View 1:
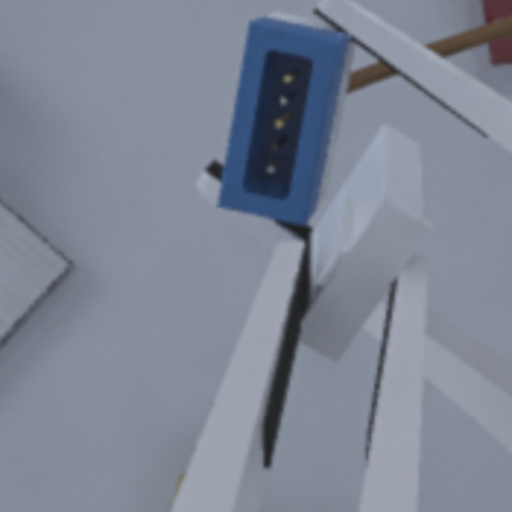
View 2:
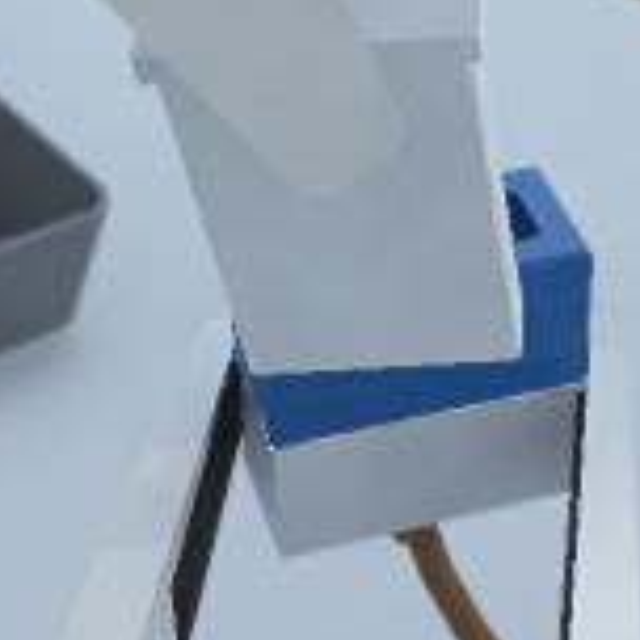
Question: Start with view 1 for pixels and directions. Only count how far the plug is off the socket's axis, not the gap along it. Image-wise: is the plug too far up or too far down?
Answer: Too far down
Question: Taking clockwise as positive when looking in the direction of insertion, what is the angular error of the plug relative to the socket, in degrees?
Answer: 21°
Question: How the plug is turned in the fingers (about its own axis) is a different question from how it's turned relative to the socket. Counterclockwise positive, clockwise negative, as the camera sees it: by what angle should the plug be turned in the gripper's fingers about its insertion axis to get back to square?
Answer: 28°
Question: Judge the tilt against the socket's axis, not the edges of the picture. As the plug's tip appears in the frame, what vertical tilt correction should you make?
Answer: Tip tilted down
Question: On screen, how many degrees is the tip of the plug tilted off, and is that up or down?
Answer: 12°, up
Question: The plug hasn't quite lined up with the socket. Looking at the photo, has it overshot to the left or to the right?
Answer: It has overshot to the right.
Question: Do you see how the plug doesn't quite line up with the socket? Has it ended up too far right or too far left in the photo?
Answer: It's ended up too far right.
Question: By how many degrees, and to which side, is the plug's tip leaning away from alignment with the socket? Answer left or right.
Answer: 4 degrees, left
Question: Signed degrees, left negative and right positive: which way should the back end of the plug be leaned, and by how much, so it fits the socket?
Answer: -4°
